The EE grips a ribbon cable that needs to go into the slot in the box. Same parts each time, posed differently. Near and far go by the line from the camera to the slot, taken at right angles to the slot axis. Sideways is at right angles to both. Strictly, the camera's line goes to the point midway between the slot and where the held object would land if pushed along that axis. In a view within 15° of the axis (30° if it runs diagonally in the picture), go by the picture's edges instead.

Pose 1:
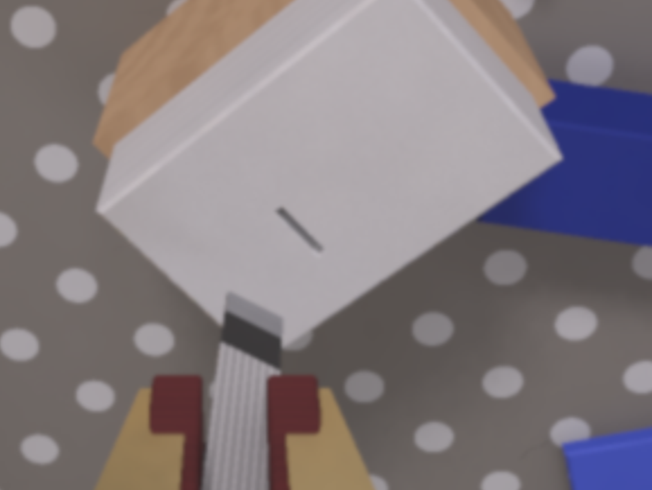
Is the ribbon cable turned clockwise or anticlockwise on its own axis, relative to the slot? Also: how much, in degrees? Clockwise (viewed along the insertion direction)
Anticlockwise, 17°
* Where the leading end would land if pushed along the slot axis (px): (256, 264)

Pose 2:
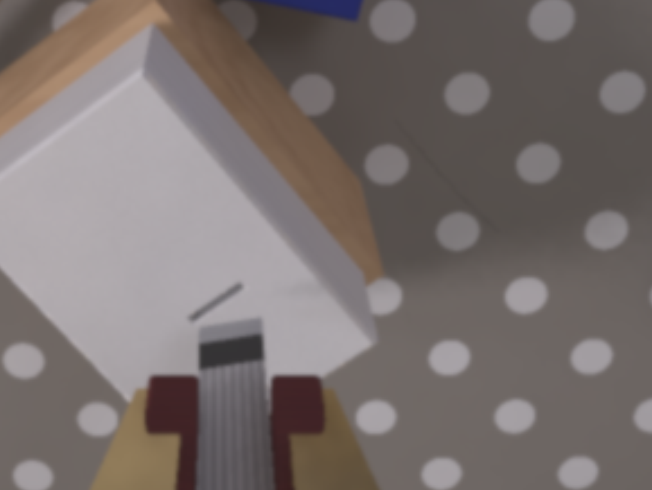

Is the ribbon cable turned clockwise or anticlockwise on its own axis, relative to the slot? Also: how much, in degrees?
Clockwise, 28°
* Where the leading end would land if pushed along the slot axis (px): (230, 293)

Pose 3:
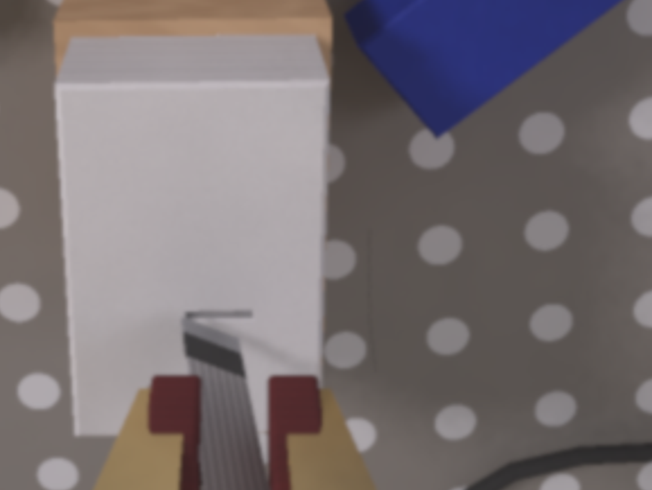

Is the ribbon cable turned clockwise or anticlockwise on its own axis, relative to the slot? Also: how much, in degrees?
Clockwise, 27°
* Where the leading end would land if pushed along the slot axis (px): (209, 319)

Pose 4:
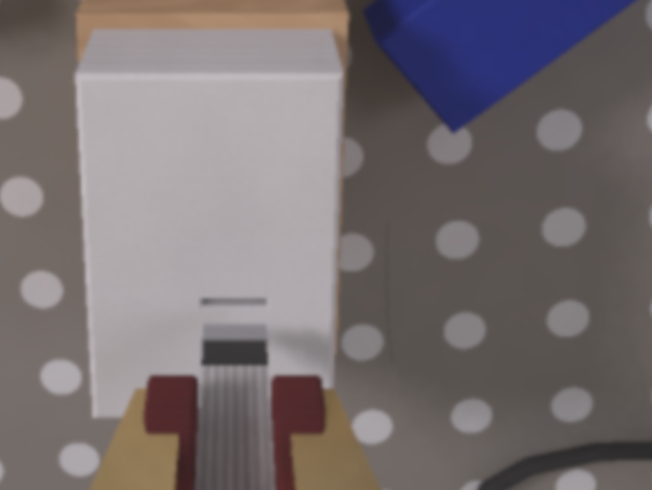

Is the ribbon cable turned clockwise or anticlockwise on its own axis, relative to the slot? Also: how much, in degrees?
0°
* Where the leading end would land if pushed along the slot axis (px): (234, 302)

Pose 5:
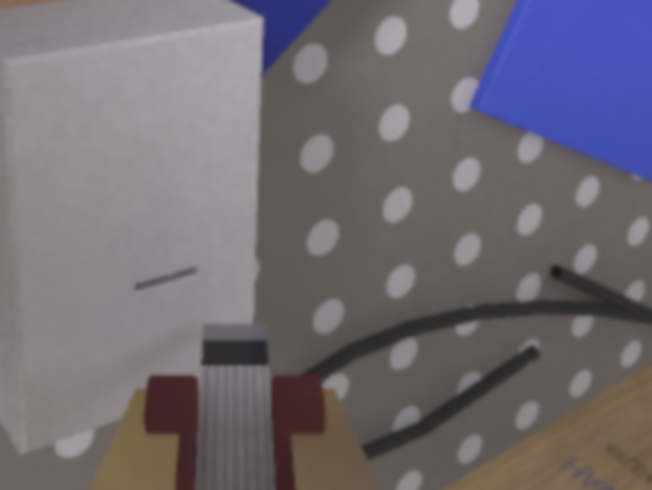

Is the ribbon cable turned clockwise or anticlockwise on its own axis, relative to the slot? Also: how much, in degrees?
Anticlockwise, 1°
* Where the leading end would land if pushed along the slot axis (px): (220, 312)

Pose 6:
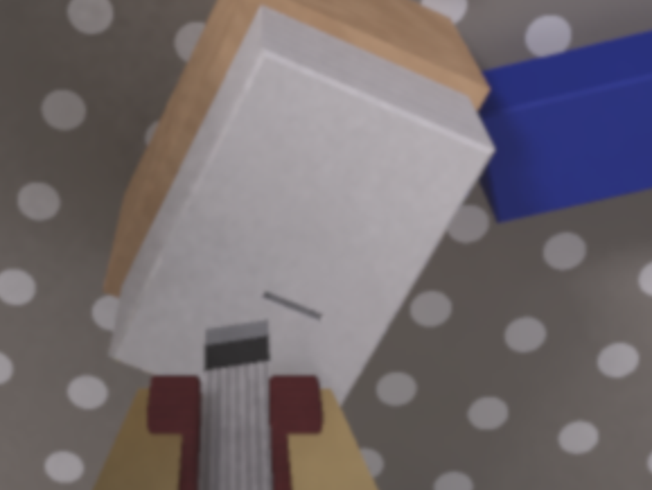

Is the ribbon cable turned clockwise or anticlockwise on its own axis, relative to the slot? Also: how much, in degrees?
Anticlockwise, 35°
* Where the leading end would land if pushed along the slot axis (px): (237, 286)

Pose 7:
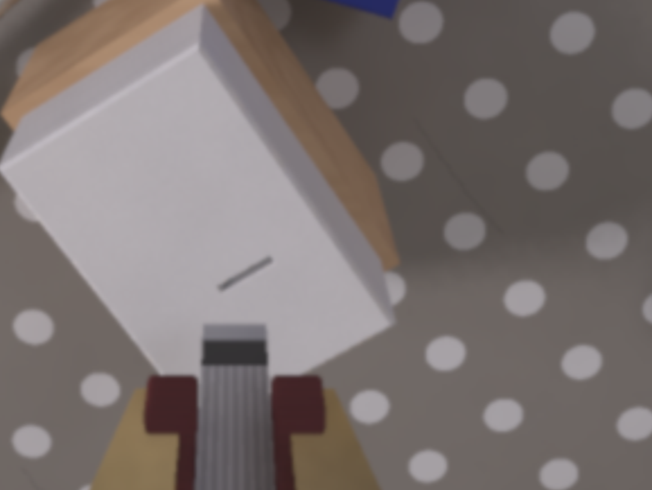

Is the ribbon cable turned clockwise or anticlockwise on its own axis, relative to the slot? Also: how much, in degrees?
Clockwise, 33°
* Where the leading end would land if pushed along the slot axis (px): (234, 269)

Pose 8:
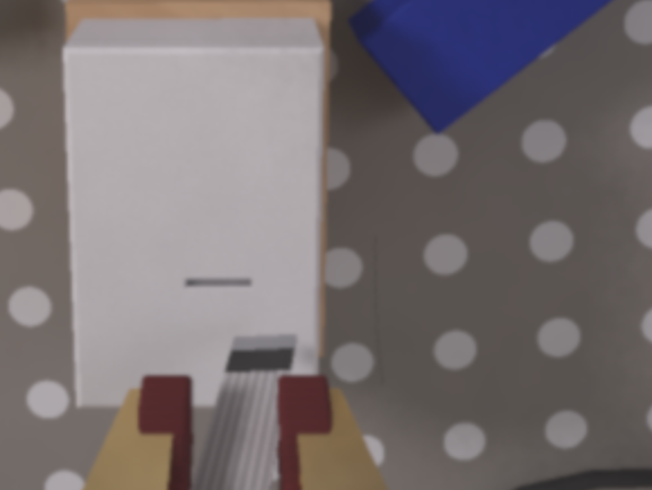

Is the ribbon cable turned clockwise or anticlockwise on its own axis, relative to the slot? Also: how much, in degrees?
Anticlockwise, 8°
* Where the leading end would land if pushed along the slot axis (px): (264, 312)
